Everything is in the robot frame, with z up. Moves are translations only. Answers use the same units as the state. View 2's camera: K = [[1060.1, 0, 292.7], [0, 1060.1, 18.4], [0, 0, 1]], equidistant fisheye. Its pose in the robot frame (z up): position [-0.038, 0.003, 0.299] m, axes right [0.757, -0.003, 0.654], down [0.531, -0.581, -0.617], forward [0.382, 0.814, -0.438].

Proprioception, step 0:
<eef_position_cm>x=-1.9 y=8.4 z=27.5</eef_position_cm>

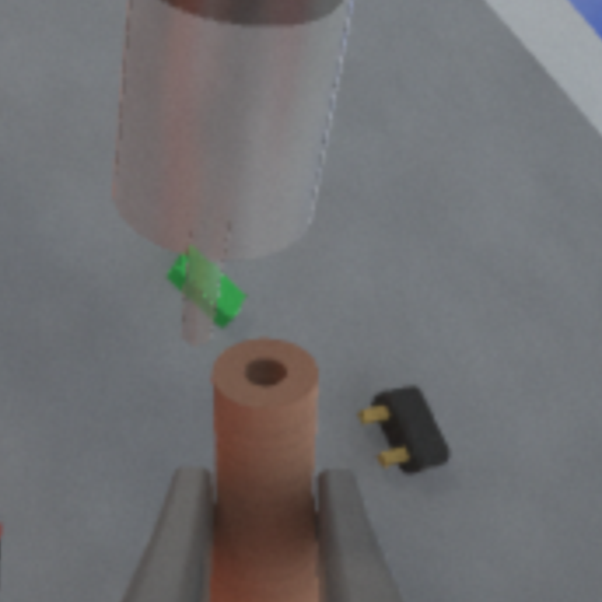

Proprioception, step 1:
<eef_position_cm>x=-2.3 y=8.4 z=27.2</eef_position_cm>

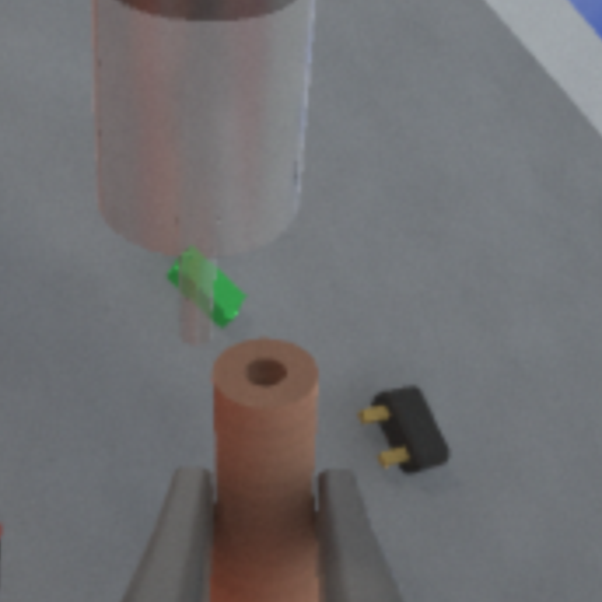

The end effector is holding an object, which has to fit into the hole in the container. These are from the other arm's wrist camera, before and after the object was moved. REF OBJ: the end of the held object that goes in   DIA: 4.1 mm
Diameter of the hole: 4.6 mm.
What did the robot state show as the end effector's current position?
x=-2.3 y=8.4 z=27.2
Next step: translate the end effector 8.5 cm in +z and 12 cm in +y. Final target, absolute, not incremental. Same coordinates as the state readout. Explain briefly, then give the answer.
Now at x=-2.3 y=8.4 z=27.2
Move by x=0.0 y=12.0 z=8.5
x: -2.3 + 0.0 = -2.3
y: 8.4 + 12.0 = 20.4
z: 27.2 + 8.5 = 35.7
Answer: x=-2.3 y=20.4 z=35.7
